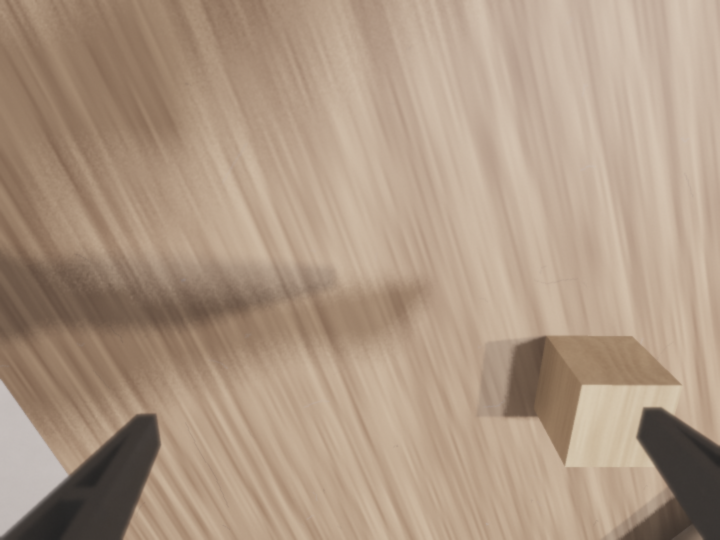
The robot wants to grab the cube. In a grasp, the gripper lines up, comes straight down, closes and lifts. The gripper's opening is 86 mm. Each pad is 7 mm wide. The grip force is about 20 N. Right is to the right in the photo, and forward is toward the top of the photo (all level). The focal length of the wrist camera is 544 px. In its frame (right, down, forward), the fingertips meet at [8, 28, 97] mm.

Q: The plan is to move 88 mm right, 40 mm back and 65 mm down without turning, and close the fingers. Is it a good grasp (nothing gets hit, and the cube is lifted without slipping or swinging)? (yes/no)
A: yes
